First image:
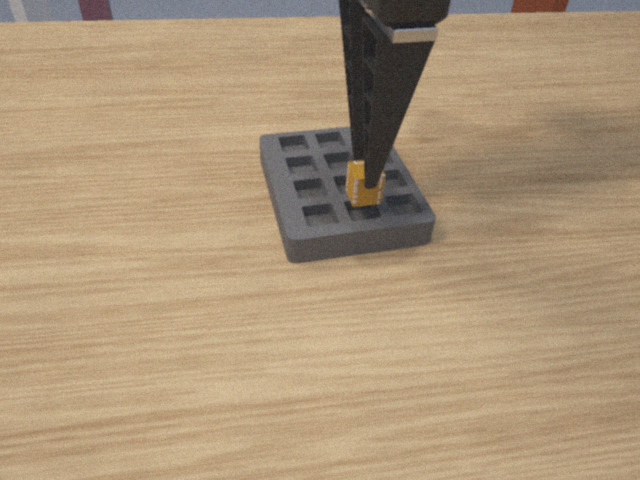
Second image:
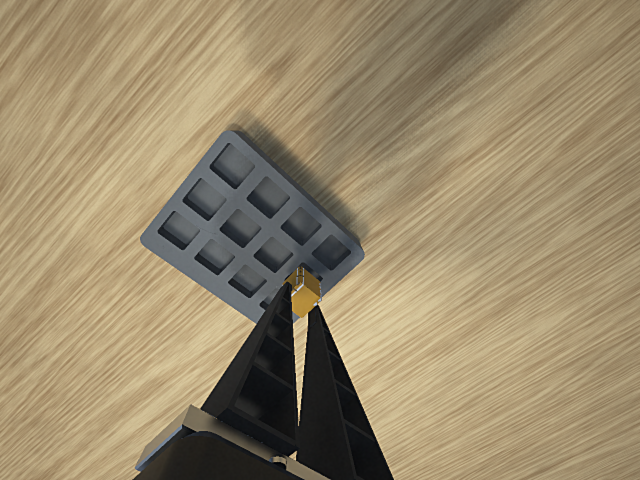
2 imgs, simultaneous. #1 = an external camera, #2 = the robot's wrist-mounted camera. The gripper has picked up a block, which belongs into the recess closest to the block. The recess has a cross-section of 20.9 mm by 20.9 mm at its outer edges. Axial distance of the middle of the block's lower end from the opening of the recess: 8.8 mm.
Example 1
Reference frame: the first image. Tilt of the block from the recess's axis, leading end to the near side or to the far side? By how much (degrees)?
0°
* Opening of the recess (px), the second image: (303, 279)
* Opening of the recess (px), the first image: (362, 209)
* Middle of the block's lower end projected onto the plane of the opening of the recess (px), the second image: (301, 276)
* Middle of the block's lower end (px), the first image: (363, 196)

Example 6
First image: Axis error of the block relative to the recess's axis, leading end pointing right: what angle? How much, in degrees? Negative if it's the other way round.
0
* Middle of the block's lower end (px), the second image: (301, 282)
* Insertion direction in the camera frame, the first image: [-0.04, 0.74, 0.68]
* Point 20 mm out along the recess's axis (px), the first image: (365, 185)
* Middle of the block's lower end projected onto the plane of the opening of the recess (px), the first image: (362, 206)

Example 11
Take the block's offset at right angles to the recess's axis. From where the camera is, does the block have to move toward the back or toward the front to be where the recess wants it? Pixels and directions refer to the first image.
front

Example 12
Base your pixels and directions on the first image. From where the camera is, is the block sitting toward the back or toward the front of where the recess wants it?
back
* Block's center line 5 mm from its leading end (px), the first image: (363, 190)
